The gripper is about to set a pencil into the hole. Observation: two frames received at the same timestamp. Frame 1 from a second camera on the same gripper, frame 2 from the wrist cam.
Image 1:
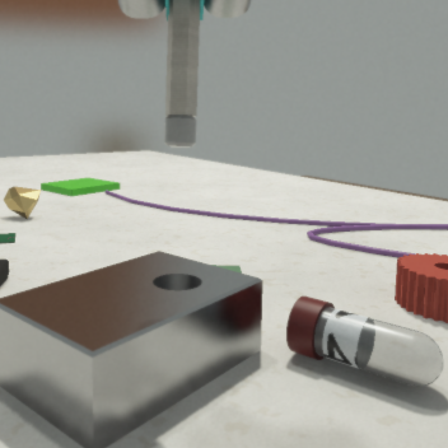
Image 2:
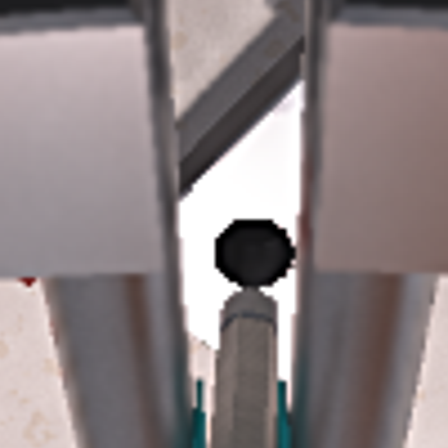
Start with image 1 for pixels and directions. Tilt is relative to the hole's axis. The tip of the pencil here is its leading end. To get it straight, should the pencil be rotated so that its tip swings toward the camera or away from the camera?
Away from the camera

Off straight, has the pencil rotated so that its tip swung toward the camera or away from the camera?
Toward the camera

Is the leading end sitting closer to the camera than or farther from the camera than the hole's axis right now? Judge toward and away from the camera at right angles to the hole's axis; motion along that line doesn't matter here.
closer

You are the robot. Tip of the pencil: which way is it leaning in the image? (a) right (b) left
b

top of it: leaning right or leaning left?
right
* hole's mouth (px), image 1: (177, 281)
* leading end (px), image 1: (179, 146)
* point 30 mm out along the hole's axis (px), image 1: (177, 186)
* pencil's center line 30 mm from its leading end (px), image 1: (183, 40)
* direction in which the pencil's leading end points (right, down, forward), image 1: [-0.03, 1.00, 0.01]
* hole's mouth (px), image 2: (253, 253)
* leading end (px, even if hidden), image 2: (250, 309)
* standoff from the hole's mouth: 42.9 mm
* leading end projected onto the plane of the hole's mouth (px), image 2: (249, 208)
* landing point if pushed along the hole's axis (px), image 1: (179, 292)

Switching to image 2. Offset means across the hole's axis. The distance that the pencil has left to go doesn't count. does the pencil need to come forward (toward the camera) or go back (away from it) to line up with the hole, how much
back, 9.3 mm

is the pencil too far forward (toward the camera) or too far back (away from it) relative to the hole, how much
too far forward, 9.3 mm
